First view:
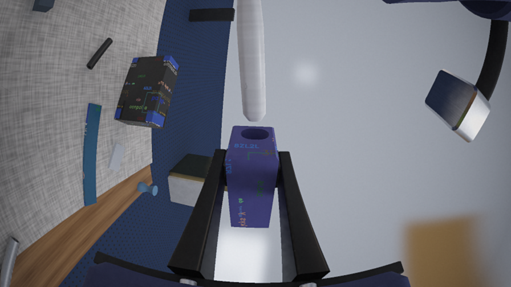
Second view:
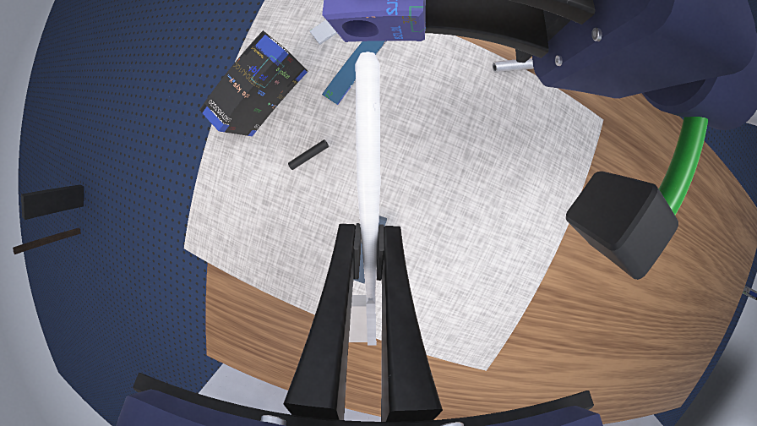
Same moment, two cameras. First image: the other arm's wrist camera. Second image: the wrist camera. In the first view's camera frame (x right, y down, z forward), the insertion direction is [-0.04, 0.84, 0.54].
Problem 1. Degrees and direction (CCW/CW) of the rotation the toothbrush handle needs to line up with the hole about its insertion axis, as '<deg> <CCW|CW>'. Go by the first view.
11 CCW

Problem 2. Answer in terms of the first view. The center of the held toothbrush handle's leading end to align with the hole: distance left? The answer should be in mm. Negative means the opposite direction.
-0.5

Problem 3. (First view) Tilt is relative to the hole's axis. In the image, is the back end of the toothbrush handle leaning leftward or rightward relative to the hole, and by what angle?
Leftward, 5°

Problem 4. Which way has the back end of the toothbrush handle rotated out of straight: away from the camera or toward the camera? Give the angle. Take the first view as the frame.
Toward the camera, 3°

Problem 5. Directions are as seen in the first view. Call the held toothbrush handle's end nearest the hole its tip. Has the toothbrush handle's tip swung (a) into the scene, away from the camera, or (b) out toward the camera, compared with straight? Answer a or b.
a

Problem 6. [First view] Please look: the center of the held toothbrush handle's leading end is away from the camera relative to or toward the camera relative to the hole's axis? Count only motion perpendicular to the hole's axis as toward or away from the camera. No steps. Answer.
toward
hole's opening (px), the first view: (254,133)
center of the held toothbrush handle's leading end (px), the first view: (254,119)
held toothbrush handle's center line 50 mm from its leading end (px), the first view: (249,23)
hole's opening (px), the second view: (360,29)
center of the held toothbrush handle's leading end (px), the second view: (367,54)
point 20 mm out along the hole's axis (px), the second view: (357,78)
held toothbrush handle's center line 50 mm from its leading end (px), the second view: (368,187)
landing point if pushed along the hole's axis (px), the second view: (369,29)
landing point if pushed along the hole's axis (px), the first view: (254,136)

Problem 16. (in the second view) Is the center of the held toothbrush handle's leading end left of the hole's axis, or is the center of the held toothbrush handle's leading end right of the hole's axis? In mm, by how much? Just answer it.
right, 3.2 mm

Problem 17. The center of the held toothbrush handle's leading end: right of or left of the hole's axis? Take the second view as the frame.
right
